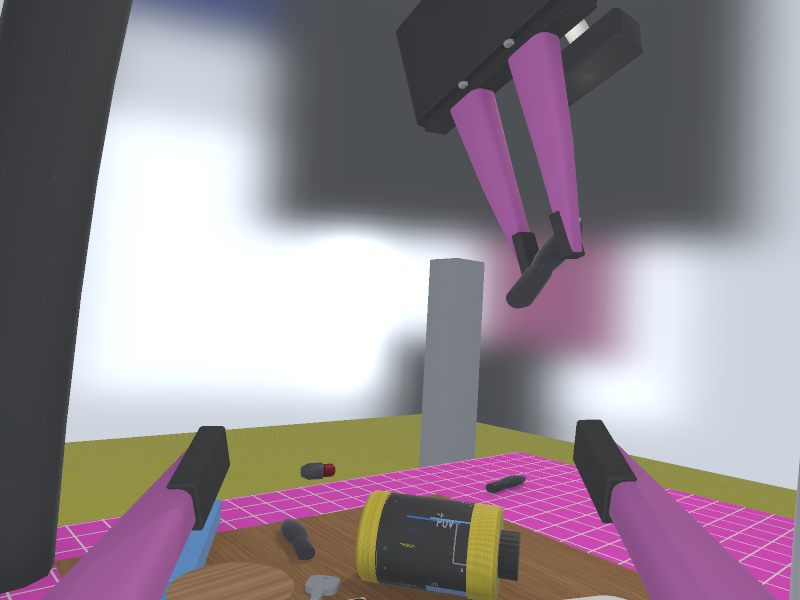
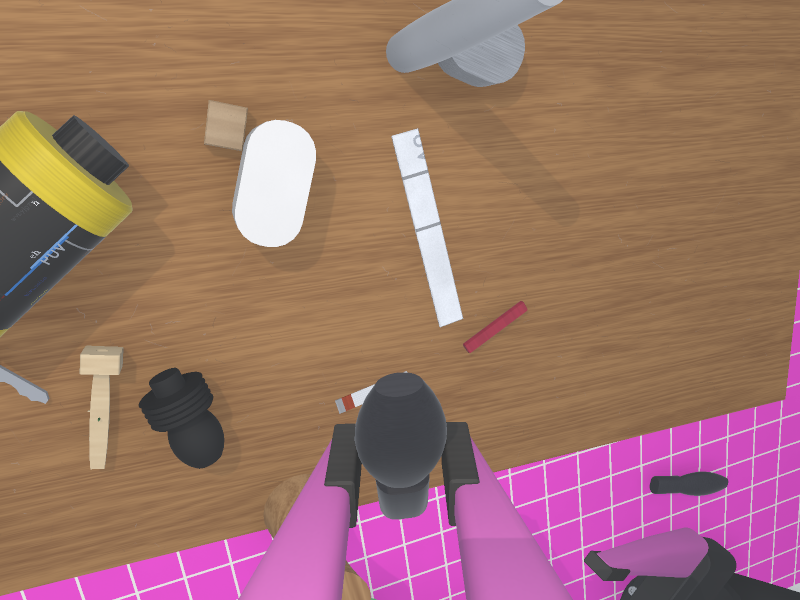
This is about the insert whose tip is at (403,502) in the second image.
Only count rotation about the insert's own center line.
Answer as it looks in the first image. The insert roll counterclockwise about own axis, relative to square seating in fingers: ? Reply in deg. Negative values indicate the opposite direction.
-6

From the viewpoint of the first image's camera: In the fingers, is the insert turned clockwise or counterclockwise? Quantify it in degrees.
clockwise, 6°
